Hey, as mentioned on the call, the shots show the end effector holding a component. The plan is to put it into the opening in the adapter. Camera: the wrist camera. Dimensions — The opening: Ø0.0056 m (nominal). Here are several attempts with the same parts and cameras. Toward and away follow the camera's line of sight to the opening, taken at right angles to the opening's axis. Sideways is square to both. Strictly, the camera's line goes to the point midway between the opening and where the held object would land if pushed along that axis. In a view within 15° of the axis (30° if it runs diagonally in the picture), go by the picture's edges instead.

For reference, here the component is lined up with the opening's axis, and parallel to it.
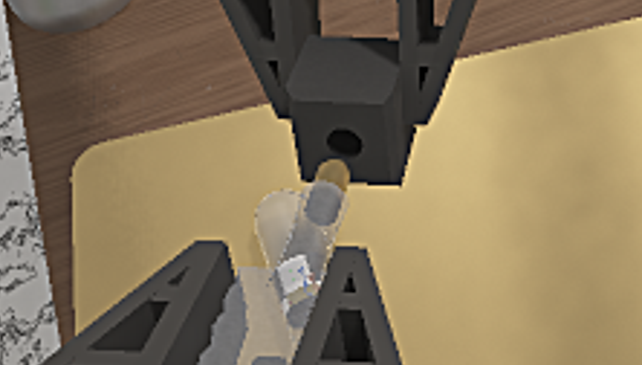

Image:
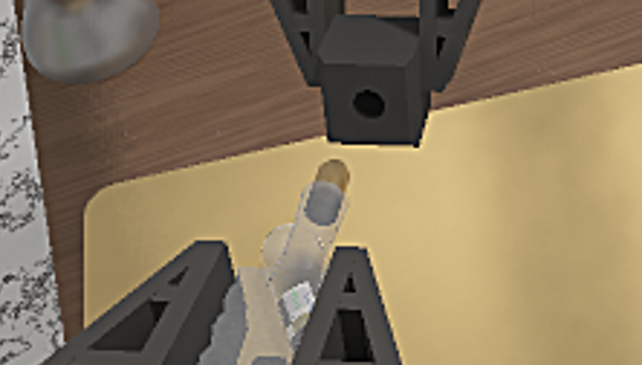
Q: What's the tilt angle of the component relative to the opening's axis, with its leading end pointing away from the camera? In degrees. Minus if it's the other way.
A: -5
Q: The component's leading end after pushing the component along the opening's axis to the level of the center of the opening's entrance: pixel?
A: (367, 89)
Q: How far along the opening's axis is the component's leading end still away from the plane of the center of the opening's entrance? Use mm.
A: 27 mm

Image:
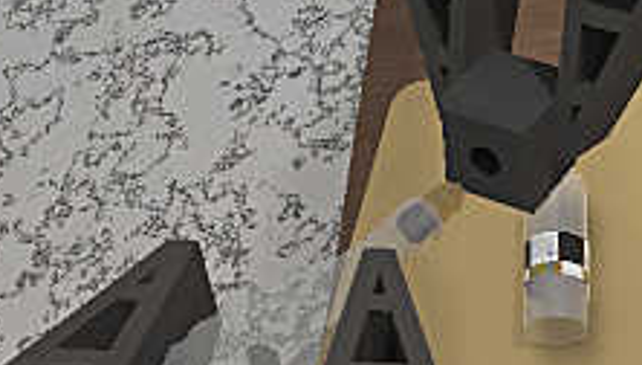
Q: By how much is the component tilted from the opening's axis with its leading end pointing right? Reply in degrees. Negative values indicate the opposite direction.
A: 5
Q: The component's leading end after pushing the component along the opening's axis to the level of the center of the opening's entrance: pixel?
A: (493, 150)
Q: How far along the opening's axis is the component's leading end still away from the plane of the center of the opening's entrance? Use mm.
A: 11 mm

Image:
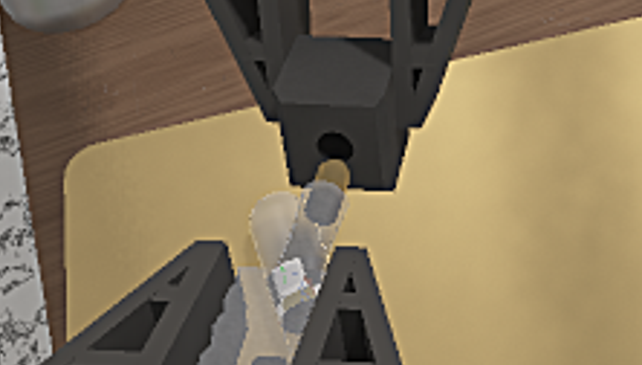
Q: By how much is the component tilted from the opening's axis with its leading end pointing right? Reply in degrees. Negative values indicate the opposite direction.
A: 0
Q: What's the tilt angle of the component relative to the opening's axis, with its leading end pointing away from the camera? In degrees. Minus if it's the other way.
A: 0
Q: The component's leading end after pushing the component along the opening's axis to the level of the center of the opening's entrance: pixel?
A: (337, 165)
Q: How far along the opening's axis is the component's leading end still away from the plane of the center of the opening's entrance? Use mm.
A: 0 mm

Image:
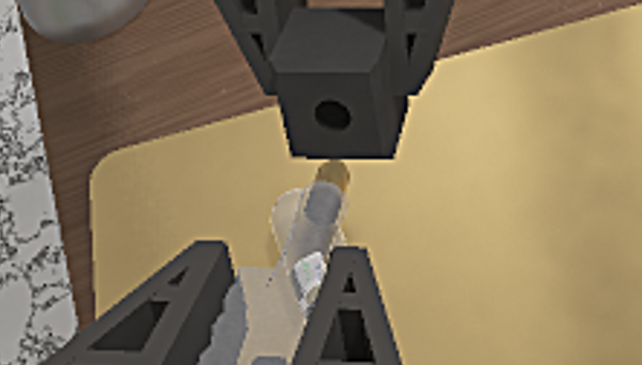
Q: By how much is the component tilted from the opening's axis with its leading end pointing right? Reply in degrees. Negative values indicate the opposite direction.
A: 0
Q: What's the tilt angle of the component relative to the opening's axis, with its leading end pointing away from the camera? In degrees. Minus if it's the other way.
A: 0
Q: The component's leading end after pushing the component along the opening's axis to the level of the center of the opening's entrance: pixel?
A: (343, 148)
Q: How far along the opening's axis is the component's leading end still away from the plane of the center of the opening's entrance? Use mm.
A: 5 mm

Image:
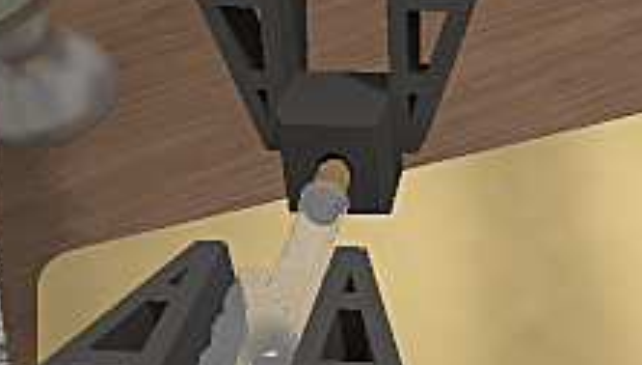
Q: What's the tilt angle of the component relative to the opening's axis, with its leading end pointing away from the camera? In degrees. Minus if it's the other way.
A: -8
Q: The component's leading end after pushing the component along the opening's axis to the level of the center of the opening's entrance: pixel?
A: (340, 157)
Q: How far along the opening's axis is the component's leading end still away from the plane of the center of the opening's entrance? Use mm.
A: 3 mm

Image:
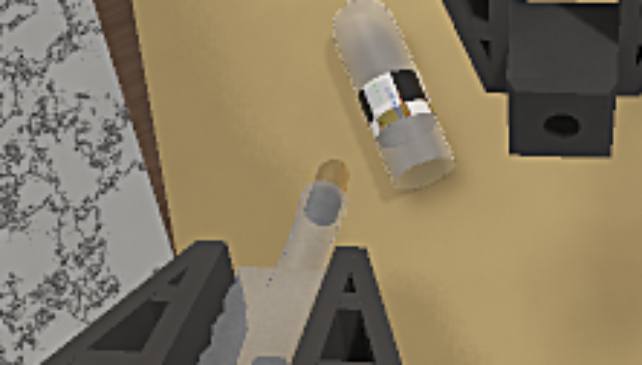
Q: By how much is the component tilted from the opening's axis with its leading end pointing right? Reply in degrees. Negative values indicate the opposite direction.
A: 3
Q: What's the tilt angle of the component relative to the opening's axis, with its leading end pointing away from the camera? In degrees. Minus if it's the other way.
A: 16
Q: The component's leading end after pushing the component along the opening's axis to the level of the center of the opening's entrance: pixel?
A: (344, 124)
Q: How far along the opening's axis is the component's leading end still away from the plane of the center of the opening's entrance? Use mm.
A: 8 mm
